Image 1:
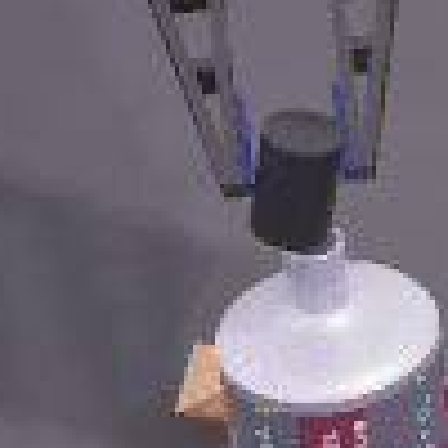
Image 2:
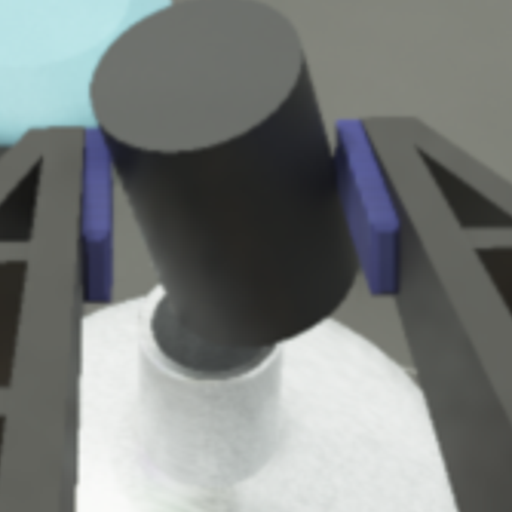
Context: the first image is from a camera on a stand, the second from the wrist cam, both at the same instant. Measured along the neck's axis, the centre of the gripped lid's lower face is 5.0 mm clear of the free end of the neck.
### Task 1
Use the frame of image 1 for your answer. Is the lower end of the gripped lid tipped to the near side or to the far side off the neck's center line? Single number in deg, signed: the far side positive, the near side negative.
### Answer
0.0
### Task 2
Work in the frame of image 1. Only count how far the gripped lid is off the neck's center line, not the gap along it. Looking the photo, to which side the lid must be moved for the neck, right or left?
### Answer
Right
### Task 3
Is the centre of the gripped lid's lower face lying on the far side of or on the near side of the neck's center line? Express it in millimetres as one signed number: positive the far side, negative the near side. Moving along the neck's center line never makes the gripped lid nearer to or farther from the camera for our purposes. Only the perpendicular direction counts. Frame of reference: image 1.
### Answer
-1.2
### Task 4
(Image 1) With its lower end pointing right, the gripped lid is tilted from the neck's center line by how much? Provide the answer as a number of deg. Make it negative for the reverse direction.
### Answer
-14.0
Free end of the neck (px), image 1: (313,241)
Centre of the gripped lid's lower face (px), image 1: (289,228)
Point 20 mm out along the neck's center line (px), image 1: (300,159)
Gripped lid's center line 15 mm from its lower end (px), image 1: (298,165)
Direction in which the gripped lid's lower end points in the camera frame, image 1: [-0.13, 0.84, 0.53]
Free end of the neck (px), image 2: (210,323)
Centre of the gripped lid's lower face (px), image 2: (261,269)
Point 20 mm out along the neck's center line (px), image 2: (212,151)
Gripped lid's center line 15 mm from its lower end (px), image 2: (219,143)
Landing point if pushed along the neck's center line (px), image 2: (260,309)
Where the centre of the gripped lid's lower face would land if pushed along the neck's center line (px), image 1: (292,248)
